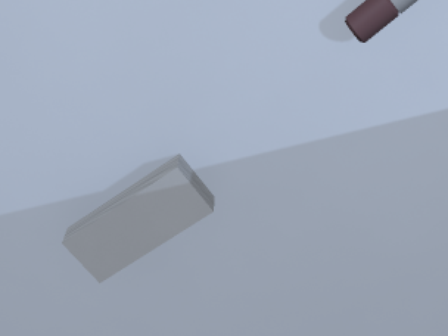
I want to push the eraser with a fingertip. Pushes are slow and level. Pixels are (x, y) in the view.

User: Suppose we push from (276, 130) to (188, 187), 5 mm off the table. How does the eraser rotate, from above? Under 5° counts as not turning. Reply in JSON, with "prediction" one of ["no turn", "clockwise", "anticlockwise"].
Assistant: {"prediction": "no turn"}
